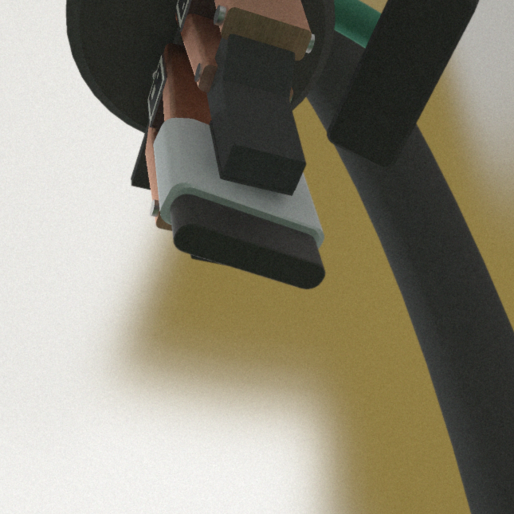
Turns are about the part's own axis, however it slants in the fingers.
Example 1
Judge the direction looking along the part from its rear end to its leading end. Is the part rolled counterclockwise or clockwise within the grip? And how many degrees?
7° counterclockwise
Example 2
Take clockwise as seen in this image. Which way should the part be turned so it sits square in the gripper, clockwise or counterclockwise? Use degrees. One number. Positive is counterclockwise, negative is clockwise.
7
